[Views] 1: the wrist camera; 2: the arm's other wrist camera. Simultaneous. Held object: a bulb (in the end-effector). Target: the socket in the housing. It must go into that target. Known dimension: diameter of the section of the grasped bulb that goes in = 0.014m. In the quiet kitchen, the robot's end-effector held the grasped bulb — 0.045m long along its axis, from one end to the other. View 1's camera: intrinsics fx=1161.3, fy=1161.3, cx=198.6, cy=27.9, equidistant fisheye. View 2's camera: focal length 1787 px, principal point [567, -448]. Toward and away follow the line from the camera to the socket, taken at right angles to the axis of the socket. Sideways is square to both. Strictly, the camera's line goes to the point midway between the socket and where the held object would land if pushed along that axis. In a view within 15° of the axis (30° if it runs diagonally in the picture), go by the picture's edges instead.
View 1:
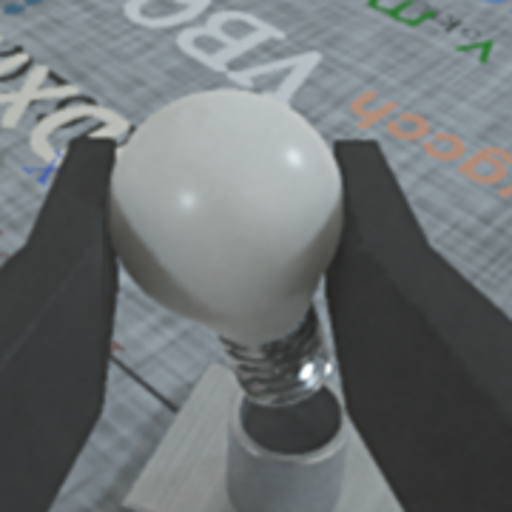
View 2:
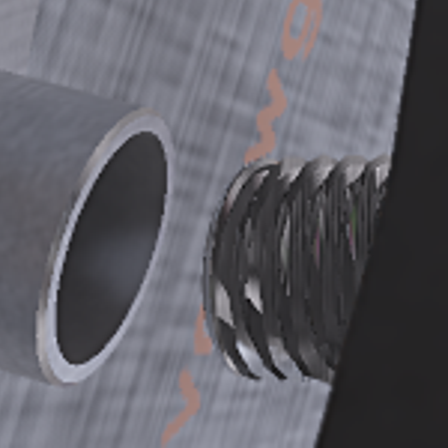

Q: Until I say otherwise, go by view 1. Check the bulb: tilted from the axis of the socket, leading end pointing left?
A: No
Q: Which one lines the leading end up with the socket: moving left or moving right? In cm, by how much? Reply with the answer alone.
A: Right, 0.16 cm
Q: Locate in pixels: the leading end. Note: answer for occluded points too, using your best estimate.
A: [284, 369]
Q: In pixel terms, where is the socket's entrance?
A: [291, 413]
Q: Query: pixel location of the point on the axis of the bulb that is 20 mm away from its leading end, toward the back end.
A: [248, 271]
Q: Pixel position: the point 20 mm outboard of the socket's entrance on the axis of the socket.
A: [300, 321]
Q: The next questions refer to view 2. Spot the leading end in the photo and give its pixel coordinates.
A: [252, 266]
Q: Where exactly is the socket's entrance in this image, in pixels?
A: [114, 245]
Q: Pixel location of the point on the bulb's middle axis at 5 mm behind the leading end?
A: [320, 267]
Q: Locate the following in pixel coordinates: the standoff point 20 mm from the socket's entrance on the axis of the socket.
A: [392, 322]
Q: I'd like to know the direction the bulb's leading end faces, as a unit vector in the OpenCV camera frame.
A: [-0.94, 0.11, 0.31]
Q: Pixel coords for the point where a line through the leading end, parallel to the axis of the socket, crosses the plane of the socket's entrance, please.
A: [112, 228]
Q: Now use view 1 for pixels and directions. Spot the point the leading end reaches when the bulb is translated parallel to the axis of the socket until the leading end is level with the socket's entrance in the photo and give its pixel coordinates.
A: [279, 414]
